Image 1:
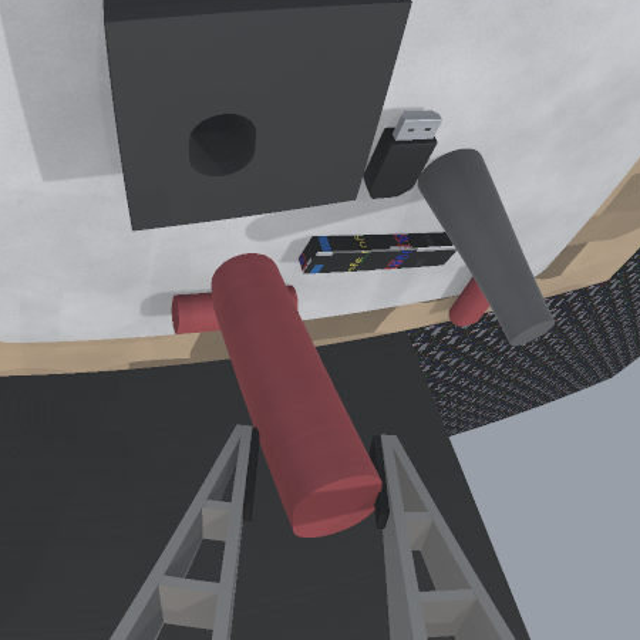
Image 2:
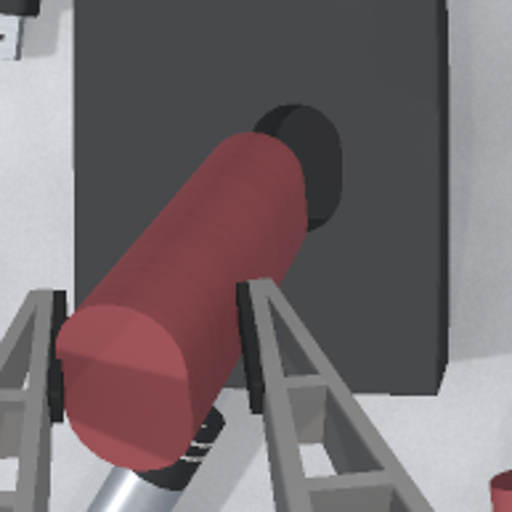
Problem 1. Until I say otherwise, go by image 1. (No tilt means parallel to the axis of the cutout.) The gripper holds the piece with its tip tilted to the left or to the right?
The tip is tilted to the left.
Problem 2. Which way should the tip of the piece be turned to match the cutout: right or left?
Right
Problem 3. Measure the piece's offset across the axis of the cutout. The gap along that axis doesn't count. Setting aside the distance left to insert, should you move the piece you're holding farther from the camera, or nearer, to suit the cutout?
Farther
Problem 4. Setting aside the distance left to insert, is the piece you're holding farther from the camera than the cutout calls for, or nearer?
Nearer
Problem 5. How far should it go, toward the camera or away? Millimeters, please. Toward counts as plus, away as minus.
-2 mm
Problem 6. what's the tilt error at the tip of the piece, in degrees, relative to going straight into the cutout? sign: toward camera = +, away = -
-17°
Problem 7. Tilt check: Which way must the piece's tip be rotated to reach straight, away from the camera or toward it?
The tip must be rotated 17° toward the camera.
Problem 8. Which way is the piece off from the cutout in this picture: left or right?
left
